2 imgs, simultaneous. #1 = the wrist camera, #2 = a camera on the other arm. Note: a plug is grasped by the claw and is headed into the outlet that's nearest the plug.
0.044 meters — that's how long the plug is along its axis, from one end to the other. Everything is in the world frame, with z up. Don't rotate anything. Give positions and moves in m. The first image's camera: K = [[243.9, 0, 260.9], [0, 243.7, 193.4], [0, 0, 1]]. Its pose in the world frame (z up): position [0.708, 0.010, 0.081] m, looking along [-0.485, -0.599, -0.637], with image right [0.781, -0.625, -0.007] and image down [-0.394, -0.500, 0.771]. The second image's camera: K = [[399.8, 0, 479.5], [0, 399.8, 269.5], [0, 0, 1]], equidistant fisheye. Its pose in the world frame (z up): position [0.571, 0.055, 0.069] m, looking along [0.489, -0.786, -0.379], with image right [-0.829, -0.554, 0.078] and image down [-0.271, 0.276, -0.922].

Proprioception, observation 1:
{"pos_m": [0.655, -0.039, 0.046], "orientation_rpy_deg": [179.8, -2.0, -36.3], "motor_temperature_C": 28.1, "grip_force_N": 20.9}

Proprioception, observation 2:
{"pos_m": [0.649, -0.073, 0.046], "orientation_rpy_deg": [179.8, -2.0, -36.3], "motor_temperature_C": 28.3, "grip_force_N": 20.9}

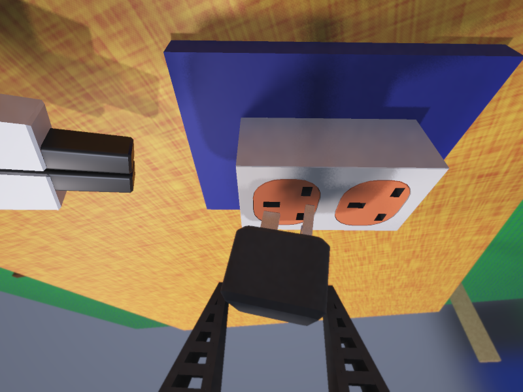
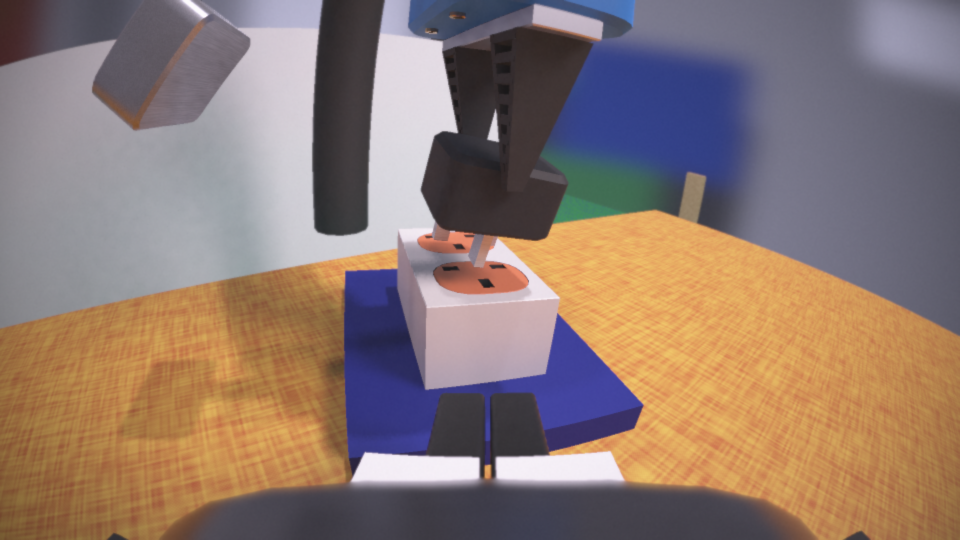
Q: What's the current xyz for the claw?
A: [0.649, -0.073, 0.046]
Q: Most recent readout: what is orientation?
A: [179.8, -2.0, -36.3]
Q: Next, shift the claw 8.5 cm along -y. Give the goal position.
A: [0.649, -0.158, 0.046]
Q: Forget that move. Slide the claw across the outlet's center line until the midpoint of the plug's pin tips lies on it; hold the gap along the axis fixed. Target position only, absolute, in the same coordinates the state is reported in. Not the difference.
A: [0.646, -0.078, 0.046]
